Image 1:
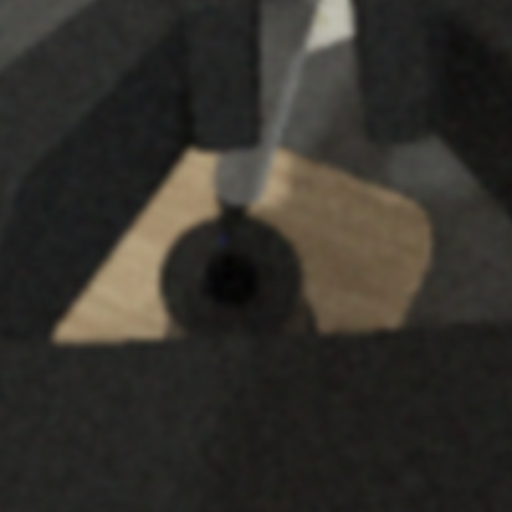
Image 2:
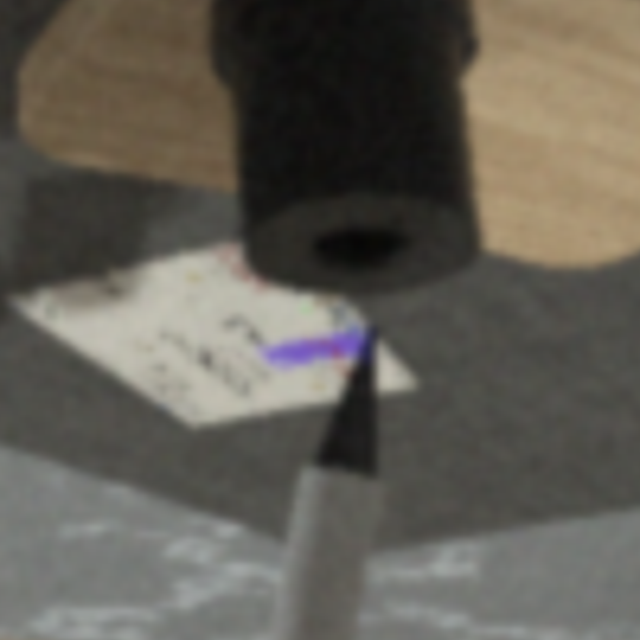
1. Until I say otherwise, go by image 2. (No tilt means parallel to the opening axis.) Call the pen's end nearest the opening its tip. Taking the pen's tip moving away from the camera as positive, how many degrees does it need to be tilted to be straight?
5°
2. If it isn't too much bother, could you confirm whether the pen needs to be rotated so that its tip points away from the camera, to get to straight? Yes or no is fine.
Yes
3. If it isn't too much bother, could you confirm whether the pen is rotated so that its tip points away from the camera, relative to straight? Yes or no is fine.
No
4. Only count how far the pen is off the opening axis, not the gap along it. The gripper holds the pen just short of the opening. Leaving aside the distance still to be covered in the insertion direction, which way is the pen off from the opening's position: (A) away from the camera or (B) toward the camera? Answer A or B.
A
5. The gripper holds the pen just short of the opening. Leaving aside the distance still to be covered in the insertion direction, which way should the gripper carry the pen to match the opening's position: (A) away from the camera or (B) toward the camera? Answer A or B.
B
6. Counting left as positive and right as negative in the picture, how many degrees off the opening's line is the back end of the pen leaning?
14°
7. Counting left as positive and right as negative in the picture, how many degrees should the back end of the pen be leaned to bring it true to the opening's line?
-14°
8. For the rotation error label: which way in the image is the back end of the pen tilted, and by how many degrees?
Left, 14°
